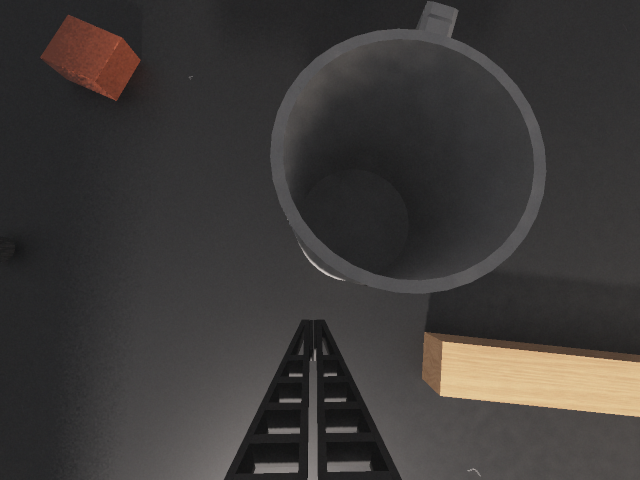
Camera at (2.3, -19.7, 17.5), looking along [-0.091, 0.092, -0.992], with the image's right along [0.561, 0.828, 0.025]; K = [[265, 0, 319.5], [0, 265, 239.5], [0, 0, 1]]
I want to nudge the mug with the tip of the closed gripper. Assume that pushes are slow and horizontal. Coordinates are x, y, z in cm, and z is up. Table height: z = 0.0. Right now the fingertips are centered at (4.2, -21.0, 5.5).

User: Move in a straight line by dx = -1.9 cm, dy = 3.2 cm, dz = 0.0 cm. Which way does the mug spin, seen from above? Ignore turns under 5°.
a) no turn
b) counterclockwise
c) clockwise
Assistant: a

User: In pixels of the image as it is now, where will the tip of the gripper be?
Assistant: (348, 247)

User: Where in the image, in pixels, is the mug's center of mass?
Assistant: (370, 194)

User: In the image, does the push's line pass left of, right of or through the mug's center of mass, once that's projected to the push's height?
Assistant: Through it
